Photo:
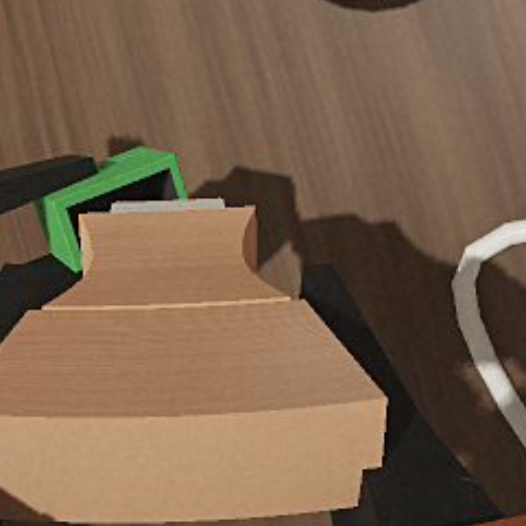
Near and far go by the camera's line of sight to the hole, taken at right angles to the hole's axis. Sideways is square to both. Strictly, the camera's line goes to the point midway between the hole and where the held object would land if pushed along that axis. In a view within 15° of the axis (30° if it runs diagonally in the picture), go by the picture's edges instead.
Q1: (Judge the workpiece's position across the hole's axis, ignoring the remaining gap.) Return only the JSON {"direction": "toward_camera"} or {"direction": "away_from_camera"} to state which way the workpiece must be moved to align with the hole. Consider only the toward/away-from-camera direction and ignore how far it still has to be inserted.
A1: {"direction": "toward_camera"}
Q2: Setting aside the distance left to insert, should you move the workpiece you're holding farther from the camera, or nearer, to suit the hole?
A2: Nearer
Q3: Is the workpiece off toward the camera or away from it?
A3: away
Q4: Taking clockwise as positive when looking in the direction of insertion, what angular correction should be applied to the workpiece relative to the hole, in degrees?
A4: -13.7°
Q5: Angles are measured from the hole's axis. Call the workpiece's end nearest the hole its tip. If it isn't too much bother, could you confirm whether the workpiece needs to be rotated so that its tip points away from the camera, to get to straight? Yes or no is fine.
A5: No
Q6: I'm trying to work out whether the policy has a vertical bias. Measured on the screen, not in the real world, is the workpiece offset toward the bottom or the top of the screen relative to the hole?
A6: Top
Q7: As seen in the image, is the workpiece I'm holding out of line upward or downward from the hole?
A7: upward
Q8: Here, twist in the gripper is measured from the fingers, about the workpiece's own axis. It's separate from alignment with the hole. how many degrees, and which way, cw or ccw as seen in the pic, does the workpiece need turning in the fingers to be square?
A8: 2.6° cw
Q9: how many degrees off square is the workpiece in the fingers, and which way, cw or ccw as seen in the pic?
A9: 2.6° ccw
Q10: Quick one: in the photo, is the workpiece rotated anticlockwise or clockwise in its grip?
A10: It's rotated anticlockwise in its grip.
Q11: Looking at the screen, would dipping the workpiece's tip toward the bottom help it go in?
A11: Yes
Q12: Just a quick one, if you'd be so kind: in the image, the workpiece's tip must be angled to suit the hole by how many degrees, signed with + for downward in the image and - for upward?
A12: +17.1°
